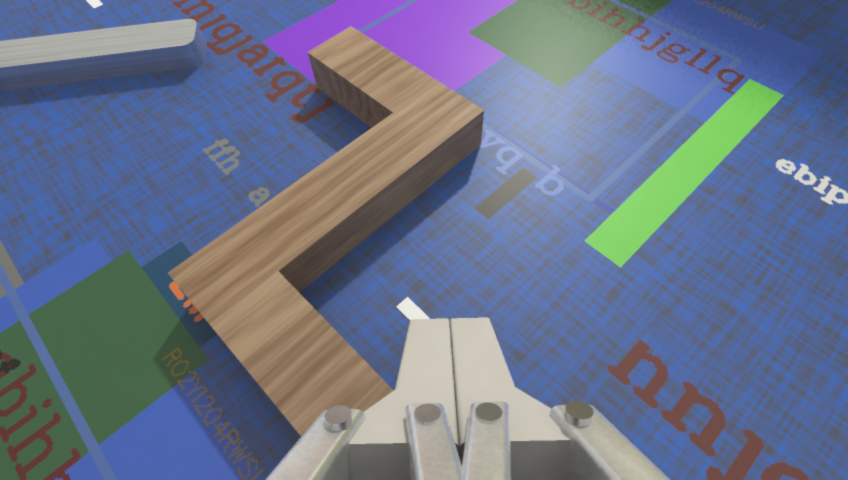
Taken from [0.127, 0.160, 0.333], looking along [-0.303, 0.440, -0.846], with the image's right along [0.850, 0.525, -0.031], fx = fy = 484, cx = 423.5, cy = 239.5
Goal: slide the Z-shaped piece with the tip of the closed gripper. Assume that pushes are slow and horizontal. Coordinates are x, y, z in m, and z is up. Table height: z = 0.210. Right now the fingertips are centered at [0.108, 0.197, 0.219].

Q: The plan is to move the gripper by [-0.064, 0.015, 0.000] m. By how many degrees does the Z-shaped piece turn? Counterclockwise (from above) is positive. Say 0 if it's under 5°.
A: -26
